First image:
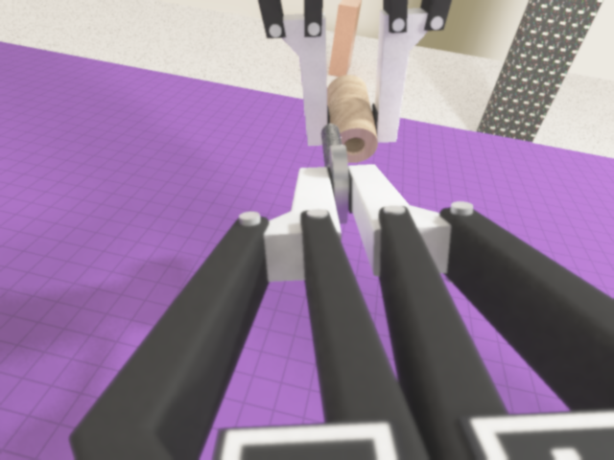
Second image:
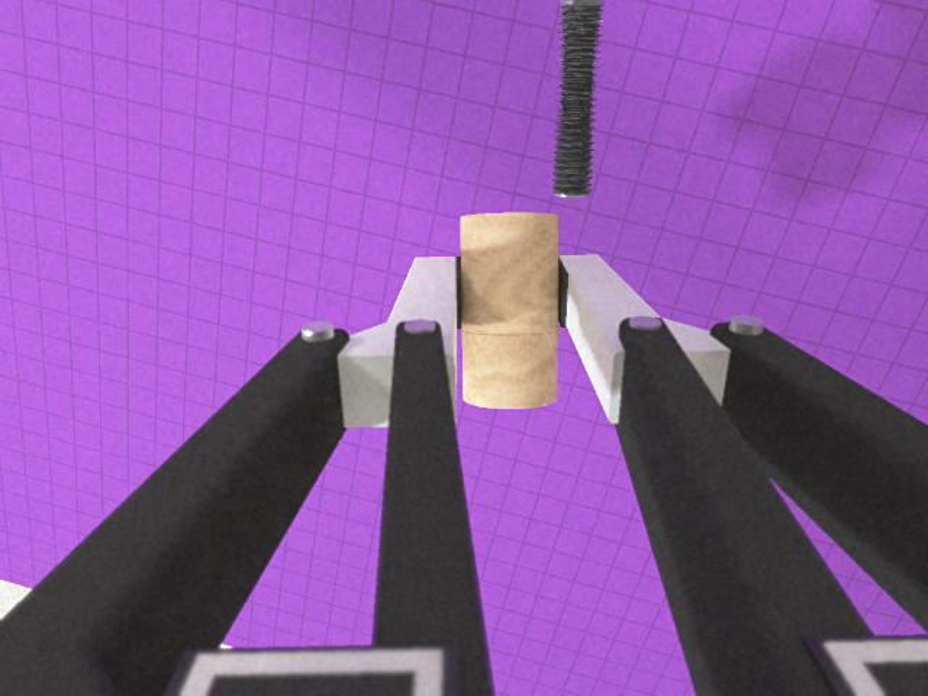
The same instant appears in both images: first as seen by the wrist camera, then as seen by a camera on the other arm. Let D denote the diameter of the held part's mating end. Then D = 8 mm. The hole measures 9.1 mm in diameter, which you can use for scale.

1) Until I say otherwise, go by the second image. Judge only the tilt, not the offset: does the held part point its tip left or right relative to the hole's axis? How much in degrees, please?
left, 2°
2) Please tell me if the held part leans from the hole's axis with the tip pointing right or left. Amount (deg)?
left, 2°
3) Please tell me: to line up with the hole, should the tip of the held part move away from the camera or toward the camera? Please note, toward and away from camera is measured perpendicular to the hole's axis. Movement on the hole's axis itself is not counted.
away
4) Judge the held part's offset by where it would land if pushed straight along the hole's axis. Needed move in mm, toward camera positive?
-10 mm
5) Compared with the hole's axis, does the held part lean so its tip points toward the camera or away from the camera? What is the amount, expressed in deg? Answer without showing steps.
away, 16°
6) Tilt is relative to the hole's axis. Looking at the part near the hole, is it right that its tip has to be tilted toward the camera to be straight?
Yes
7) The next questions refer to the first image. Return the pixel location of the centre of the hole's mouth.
[354, 146]
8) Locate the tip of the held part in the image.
[330, 132]
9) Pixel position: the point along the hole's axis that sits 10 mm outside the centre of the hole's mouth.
[357, 162]
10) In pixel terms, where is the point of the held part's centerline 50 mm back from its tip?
[340, 198]
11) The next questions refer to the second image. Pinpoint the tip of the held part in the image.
[571, 194]
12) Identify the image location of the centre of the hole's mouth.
[508, 216]
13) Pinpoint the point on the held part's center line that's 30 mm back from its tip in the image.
[580, 22]
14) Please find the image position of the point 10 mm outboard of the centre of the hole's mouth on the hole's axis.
[508, 169]
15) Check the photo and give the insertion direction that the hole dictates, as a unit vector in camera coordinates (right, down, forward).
[0.01, 0.99, 0.11]
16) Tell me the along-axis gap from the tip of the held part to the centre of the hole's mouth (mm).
3 mm
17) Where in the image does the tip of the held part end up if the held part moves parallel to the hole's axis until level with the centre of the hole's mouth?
[571, 211]
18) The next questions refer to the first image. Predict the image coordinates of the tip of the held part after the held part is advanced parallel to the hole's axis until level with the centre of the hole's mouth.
[329, 127]
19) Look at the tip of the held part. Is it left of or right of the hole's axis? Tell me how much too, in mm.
left, 10 mm
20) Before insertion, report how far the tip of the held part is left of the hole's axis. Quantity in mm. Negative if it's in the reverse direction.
+10
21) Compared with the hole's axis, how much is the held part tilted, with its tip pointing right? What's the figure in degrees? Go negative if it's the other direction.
-2
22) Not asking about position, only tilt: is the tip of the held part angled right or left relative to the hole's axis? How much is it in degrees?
left, 2°
